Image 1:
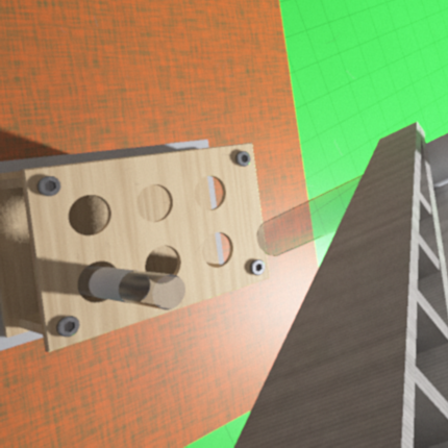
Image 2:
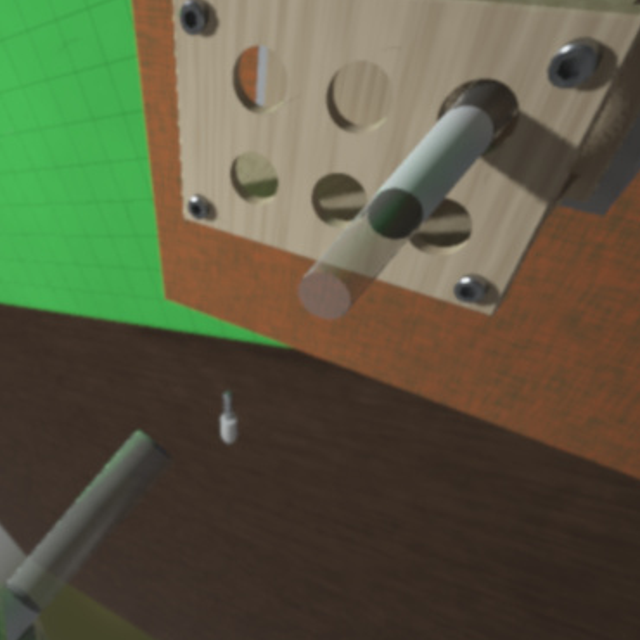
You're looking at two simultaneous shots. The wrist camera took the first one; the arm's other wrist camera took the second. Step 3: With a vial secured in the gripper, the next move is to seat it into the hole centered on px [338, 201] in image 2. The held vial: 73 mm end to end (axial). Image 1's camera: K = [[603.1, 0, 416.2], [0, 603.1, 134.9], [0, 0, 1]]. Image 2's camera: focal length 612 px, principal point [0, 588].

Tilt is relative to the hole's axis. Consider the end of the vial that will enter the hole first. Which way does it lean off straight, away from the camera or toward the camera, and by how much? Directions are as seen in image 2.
Toward the camera, 19°

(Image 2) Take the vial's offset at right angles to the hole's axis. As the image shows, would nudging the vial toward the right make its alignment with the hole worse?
Yes

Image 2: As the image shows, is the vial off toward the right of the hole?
Yes

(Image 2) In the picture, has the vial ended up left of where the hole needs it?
No

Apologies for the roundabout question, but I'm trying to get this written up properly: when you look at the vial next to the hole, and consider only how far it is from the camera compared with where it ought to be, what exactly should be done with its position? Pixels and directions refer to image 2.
Move it farther from the camera

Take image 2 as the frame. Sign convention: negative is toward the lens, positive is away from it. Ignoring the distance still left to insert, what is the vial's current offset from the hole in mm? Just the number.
-11.4
